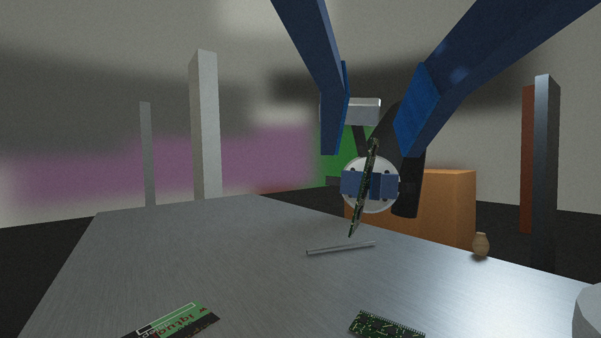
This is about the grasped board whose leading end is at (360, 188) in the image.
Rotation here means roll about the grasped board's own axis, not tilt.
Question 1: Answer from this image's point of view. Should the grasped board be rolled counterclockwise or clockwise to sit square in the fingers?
counterclockwise
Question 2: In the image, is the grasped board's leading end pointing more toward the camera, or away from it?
toward
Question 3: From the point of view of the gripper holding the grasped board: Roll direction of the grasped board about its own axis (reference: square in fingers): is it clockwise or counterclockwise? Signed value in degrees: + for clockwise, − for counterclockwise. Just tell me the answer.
-9
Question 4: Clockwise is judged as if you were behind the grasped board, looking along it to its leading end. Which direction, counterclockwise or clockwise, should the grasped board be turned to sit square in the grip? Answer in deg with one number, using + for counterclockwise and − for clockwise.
-9
